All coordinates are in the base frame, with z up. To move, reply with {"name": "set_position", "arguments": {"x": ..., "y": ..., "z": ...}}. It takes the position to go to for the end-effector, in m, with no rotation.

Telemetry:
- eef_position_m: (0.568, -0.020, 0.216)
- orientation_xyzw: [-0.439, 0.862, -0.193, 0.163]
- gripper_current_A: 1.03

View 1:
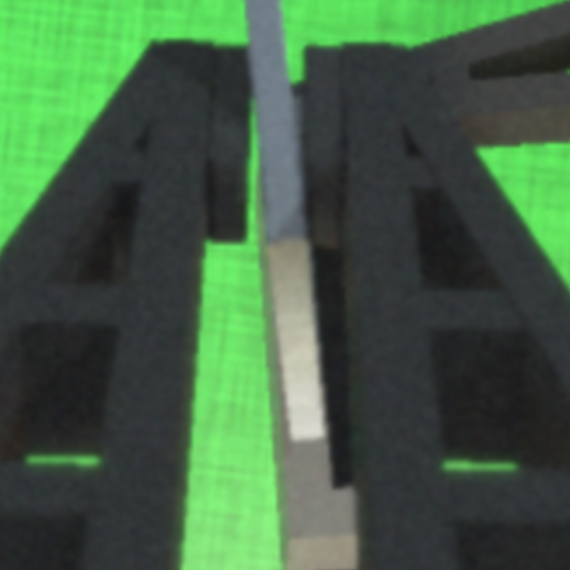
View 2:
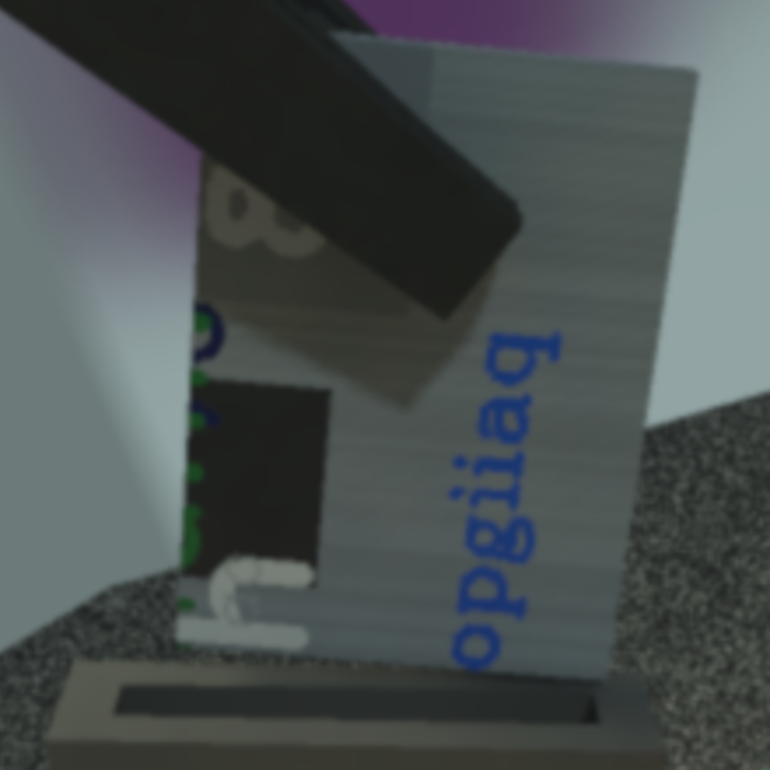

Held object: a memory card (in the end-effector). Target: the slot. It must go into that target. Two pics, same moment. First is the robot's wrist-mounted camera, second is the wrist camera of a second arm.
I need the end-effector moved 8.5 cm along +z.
{"name": "set_position", "arguments": {"x": 0.568, "y": -0.020, "z": 0.301}}

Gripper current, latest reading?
1.03 A
